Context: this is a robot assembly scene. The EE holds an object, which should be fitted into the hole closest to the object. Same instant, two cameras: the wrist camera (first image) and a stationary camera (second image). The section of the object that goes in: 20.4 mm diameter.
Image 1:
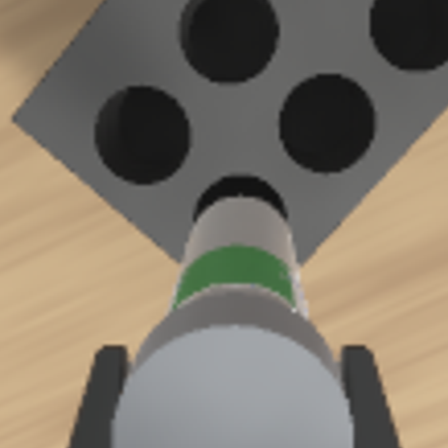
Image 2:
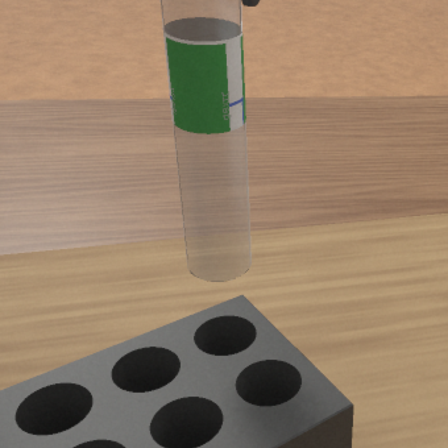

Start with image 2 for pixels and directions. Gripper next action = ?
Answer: It's lined up and straight, so guide it straight in.
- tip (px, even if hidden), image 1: (240, 247)
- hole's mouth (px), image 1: (240, 222)
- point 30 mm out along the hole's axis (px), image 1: (240, 247)
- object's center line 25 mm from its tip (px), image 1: (239, 274)
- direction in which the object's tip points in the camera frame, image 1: [0.01, -0.32, 0.95]
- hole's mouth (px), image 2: (225, 335)
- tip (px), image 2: (219, 265)
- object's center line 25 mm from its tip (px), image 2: (215, 199)
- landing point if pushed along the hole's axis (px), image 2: (225, 334)
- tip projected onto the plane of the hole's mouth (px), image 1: (240, 222)
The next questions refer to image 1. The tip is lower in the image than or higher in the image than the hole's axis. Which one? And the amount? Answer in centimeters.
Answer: 0.0 cm
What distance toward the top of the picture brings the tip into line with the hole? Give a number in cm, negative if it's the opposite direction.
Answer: 0.0
